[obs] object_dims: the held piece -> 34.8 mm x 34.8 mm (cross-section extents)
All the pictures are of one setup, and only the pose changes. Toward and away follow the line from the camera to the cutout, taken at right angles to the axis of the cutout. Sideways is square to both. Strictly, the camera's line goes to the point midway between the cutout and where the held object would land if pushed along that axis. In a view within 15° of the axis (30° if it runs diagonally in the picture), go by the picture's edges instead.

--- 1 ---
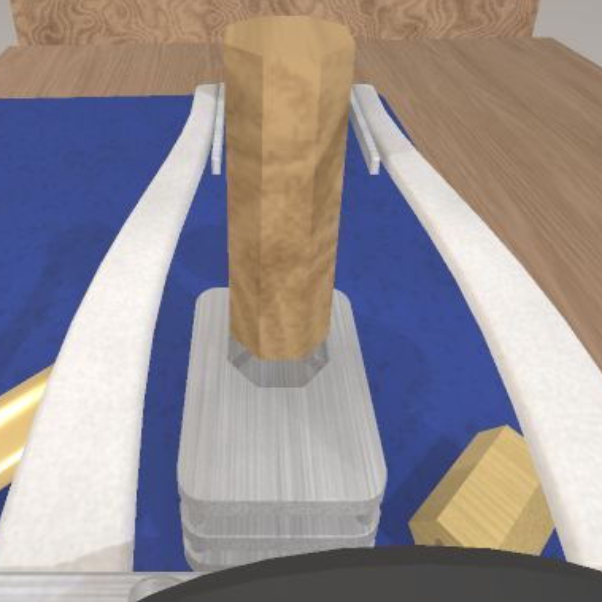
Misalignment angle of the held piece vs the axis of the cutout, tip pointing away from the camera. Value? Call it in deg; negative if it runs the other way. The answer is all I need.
0
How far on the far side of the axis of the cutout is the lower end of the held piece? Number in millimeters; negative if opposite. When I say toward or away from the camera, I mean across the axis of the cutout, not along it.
0.0

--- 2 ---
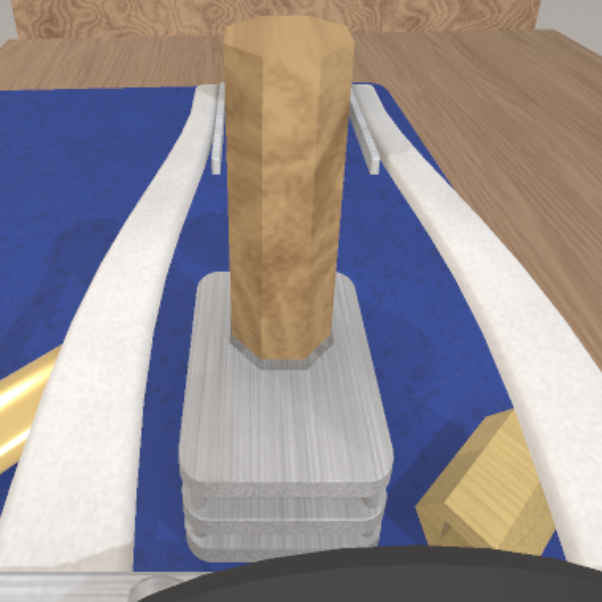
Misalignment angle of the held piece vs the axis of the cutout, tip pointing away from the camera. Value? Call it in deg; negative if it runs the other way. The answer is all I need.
0

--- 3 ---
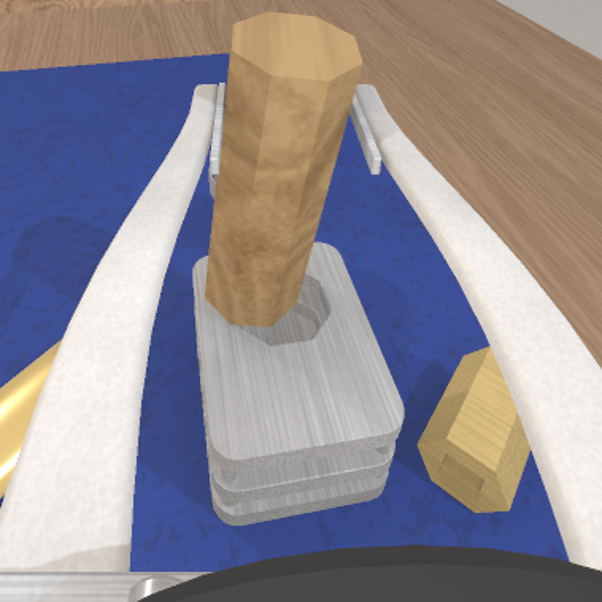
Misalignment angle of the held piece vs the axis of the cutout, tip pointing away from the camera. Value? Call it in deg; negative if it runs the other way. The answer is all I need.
5
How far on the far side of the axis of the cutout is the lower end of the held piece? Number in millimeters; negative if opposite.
3.7

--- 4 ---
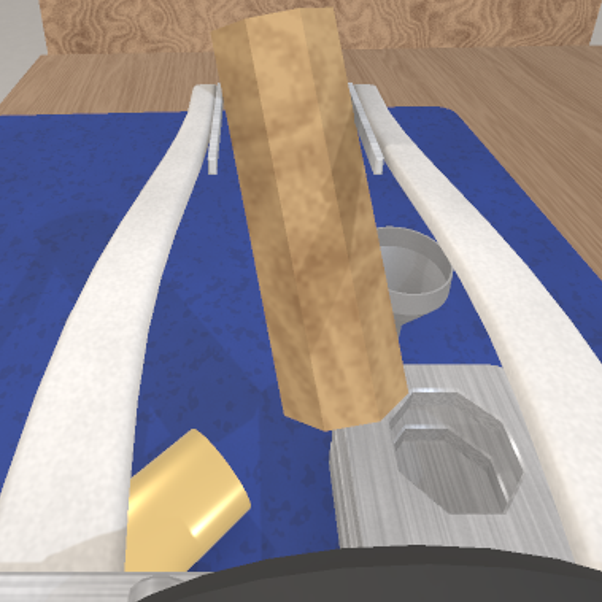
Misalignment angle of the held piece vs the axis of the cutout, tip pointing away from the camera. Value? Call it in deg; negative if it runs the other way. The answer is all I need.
-20

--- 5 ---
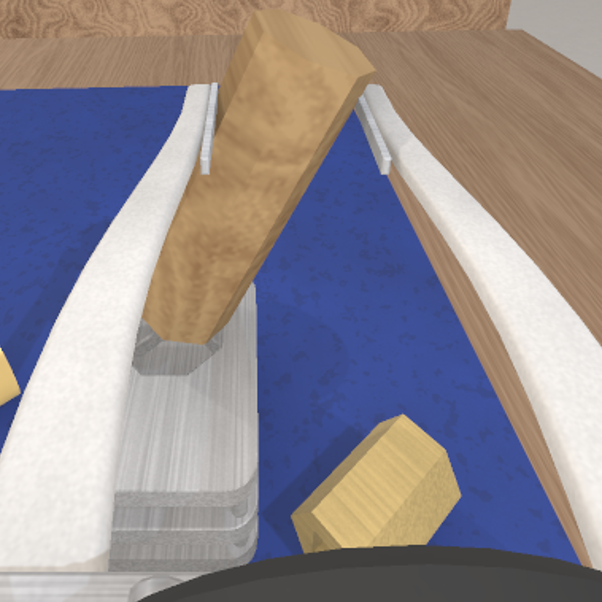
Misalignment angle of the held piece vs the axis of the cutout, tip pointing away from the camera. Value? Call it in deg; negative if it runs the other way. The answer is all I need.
6
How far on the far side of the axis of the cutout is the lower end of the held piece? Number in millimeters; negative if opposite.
4.6

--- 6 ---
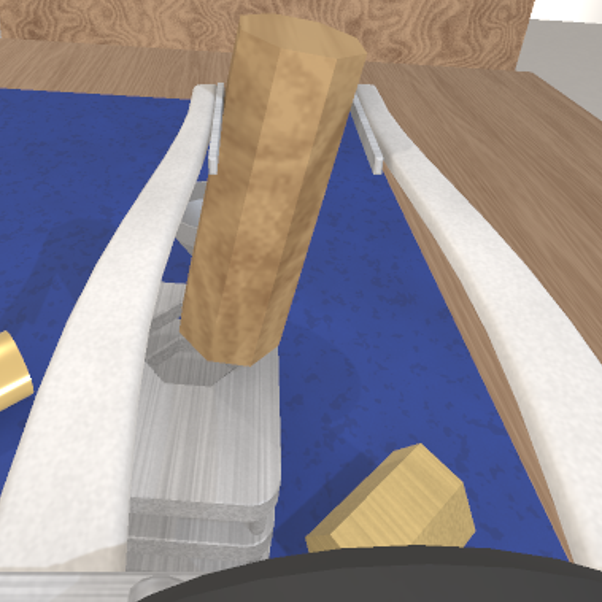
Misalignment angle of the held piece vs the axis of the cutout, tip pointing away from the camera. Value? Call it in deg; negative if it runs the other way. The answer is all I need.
0
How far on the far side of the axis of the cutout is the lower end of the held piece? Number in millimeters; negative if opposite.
0.2

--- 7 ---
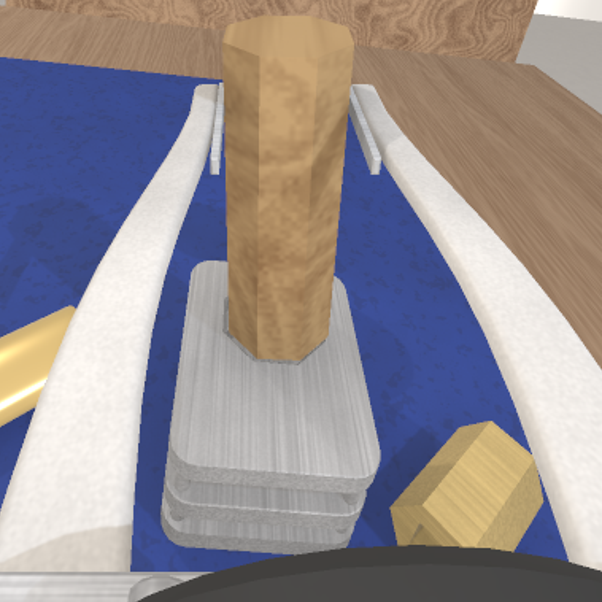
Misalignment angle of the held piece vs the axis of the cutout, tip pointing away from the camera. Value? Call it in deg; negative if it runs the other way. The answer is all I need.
2
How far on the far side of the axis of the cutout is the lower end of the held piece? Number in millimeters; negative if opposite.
-1.8

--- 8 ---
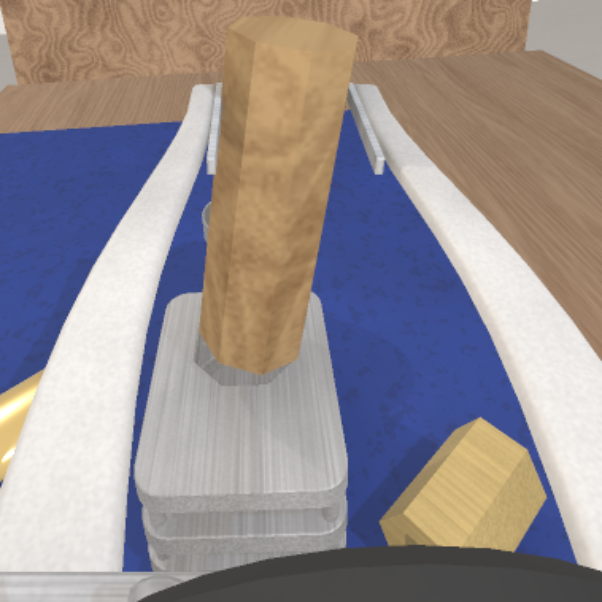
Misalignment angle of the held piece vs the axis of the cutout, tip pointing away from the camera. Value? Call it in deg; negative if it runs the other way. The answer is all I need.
1
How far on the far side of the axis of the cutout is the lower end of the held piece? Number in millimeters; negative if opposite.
-6.1
